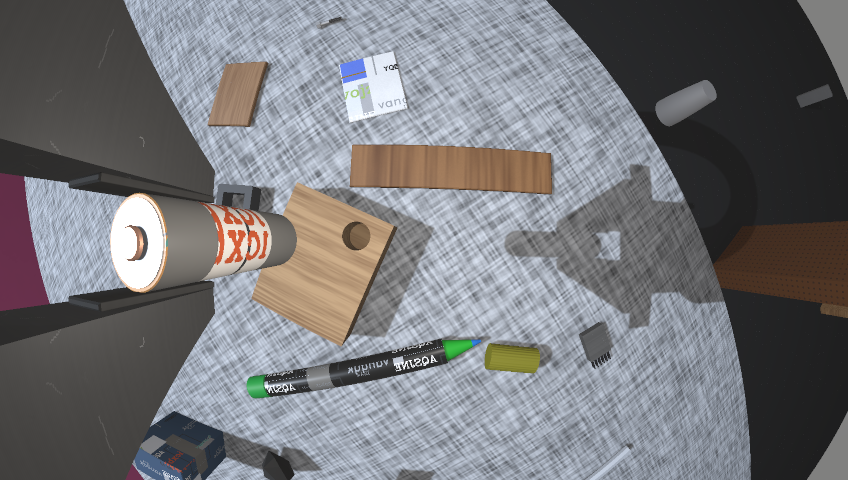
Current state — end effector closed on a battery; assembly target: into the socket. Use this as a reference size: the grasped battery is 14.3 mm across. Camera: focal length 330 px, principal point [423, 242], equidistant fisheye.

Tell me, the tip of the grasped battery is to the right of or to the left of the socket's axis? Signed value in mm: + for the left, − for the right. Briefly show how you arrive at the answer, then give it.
Tip at [273, 239], socket at [356, 236]
Gap along the axis ≈ 80.3 mm
Pushed straight in, it lands at [342, 240]
Its miss has a component of 13.5 px to the left
Scale that way ≈ 1.91 px/mm
Offset = 13.5 / 1.91 = 7.1 mm
Answer: +7.1

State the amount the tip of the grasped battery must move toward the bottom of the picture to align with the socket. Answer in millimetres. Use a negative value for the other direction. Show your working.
Tip at [273, 239], socket at [356, 236]
Gap along the axis ≈ 80.3 mm
Pushed straight in, it lands at [342, 240]
Its miss has a component of 4.8 px toward the bottom of the picture
Scale that way ≈ 1.97 px/mm
Offset = 4.8 / 1.97 = 2.4 mm
Answer: -2.4

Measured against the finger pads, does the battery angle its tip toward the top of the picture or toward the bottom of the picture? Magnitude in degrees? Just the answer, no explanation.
Up, 1°

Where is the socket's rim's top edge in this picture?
[356, 221]

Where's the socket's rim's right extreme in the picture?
[370, 236]

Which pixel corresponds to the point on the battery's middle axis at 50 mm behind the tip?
[134, 243]

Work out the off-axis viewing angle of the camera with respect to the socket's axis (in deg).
12°

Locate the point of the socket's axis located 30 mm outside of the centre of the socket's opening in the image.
[341, 234]

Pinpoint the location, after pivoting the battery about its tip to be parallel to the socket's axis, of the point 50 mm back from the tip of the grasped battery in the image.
[134, 237]
